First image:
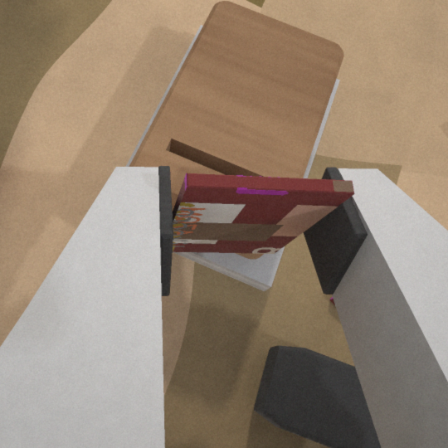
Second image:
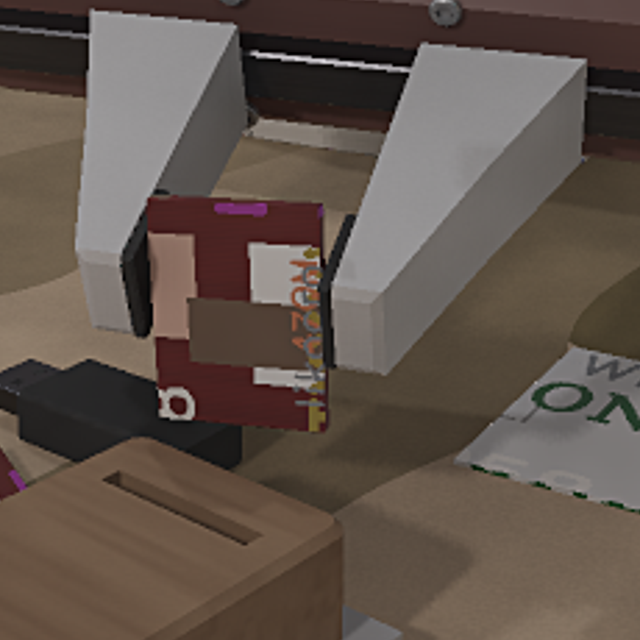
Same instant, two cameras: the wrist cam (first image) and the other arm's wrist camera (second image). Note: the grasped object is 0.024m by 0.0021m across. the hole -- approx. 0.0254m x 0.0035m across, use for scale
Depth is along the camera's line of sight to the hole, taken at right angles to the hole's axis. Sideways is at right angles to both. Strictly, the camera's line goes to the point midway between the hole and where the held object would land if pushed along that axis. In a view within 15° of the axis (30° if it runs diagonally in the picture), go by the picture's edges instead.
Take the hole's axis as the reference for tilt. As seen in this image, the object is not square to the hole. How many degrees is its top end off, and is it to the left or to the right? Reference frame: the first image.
2.6 degrees, to the right

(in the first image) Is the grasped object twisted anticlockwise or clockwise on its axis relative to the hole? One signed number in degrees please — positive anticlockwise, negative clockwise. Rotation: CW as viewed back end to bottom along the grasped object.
+23.8

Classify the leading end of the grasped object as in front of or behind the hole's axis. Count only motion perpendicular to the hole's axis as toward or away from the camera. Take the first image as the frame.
in front
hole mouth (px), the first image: (218, 164)
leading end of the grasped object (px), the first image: (218, 248)
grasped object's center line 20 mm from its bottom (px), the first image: (246, 214)
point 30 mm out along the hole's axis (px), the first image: (253, 77)
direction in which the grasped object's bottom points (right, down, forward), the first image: [-0.14, 0.33, 0.93]
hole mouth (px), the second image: (179, 506)
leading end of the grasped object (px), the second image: (243, 422)
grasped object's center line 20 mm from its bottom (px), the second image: (237, 286)
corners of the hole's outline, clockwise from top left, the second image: (100, 479), (120, 470), (264, 534), (245, 545)
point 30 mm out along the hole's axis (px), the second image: (174, 285)
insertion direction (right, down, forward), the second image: [0.01, 0.94, 0.34]
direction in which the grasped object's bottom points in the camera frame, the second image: [0.04, 0.95, 0.31]
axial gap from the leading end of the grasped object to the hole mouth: 2.2 mm
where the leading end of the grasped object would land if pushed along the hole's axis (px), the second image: (243, 437)
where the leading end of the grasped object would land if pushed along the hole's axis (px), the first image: (216, 251)
